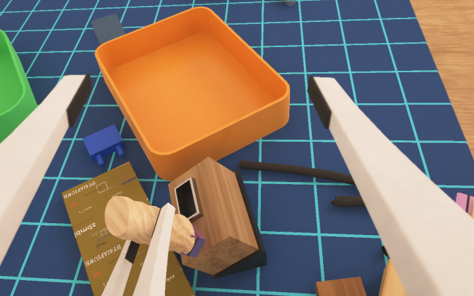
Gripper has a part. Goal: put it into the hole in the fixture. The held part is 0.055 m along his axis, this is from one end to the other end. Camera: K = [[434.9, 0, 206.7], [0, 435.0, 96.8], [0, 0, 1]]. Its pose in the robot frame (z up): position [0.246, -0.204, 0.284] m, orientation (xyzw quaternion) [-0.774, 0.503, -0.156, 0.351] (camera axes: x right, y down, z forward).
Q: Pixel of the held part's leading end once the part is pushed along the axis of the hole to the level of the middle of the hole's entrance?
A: (193,237)

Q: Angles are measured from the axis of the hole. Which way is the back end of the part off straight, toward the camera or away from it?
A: Away from the camera, by 5°.

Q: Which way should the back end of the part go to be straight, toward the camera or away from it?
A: Toward the camera, by 5°.

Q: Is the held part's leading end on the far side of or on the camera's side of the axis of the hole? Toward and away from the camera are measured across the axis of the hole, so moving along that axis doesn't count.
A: camera's side

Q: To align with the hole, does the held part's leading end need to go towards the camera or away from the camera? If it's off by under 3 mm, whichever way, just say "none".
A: away

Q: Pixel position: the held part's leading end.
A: (191,236)

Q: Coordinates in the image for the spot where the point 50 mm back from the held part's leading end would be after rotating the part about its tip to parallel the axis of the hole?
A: (131,211)

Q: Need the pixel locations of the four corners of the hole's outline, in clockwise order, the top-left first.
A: (175,189), (189,179), (196,212), (181,221)

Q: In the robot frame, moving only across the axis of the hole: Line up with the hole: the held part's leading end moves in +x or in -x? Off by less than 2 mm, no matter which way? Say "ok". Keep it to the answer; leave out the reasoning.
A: +x

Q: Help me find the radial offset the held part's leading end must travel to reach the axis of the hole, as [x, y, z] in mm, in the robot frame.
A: [20.9, 16.5, 0.1]

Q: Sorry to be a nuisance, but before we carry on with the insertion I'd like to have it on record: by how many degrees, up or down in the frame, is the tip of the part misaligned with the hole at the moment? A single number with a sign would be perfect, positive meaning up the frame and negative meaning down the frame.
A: +5°

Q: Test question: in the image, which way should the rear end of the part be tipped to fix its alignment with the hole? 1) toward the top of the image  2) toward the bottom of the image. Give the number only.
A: 1

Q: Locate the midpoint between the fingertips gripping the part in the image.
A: (151,220)

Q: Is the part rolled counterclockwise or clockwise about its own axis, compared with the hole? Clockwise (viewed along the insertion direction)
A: counterclockwise

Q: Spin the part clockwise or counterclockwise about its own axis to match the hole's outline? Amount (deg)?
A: clockwise, 28 deg

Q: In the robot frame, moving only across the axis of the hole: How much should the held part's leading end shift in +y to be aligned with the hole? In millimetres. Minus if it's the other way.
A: +17

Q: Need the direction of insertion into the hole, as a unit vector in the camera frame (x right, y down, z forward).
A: [0.62, 0.47, 0.63]

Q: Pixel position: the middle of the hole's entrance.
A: (185,200)

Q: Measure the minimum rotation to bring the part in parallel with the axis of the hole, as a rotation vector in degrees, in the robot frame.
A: [5, 4, 0]

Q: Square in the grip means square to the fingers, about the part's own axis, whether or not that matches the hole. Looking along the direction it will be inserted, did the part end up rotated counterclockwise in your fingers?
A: Yes

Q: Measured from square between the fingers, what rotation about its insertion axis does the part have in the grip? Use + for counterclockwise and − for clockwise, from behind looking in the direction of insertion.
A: 28°

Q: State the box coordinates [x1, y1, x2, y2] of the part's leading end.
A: [177, 218, 206, 256]

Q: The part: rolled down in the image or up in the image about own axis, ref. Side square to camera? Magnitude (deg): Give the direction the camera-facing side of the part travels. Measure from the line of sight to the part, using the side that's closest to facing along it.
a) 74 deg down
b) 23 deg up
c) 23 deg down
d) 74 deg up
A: c

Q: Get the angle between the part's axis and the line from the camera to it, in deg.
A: 49 deg
